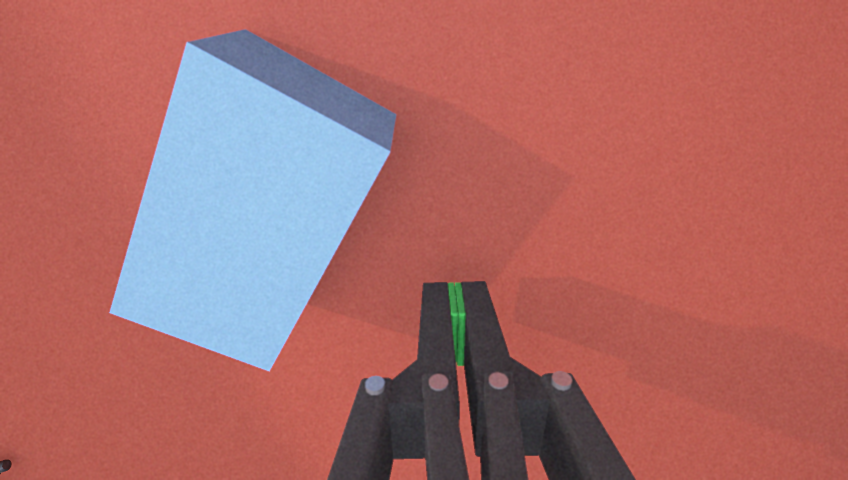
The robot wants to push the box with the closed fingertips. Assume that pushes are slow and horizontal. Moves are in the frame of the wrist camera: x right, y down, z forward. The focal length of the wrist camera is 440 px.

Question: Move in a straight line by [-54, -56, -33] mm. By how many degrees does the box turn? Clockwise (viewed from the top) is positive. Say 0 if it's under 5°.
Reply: -47

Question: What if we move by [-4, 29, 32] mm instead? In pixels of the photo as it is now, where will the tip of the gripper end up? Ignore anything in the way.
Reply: [439, 366]

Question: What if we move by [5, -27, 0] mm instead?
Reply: [469, 227]

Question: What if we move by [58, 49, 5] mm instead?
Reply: [617, 445]

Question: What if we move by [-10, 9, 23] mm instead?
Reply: [425, 320]

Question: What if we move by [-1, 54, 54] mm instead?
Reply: [443, 405]
